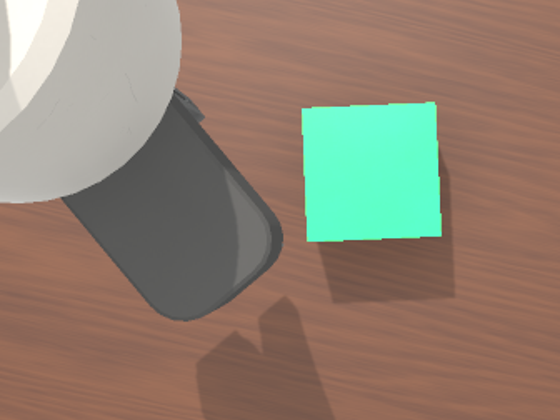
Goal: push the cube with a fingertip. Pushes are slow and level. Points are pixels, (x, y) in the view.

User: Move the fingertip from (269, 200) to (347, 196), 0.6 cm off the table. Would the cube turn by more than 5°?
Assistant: Yes.
